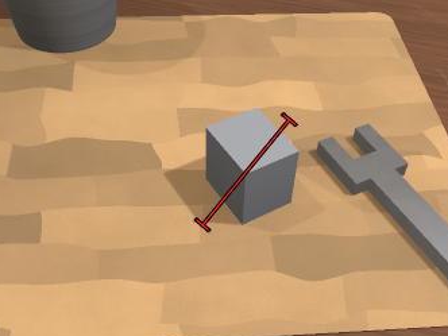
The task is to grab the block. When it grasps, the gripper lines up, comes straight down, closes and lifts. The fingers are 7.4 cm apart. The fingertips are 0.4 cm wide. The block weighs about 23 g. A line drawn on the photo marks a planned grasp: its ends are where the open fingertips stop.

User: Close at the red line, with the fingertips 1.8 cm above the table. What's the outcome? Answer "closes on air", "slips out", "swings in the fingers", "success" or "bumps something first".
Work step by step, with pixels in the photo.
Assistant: Open fingertips: (202, 225) and (289, 119)
Way in: clear.
The fingers overlap it by 1.4 cm from their tips.
Width at the pads: 3.2 cm
Once gripped, the pads press on it about 15° from head-on.
Weight: about 23 g
Center of mass: (249, 165), 0.2 cm horizontally from the middle of where it's gripped
The pads can hold that.
Answer: success
